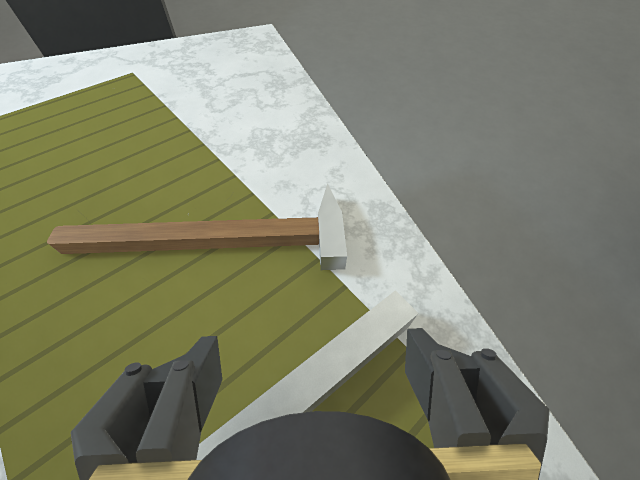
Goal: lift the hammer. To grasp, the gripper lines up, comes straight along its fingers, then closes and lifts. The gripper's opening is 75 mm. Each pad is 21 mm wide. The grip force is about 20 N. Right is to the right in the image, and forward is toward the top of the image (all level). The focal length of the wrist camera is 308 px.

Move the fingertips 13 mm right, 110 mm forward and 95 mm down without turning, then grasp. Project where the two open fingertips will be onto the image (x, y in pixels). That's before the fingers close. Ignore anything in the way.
(287, 254) and (374, 251)

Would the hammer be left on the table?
No

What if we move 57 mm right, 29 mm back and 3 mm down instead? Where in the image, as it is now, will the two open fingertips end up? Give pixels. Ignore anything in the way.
(369, 446) and (575, 436)

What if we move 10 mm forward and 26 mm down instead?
(237, 351) and (390, 345)

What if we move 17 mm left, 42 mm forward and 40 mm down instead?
(222, 301) and (350, 296)

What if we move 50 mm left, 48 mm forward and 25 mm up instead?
(105, 224) and (284, 219)

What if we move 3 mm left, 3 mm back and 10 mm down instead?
(218, 371) and (395, 364)

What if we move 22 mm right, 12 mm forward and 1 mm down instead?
(278, 329) and (452, 323)
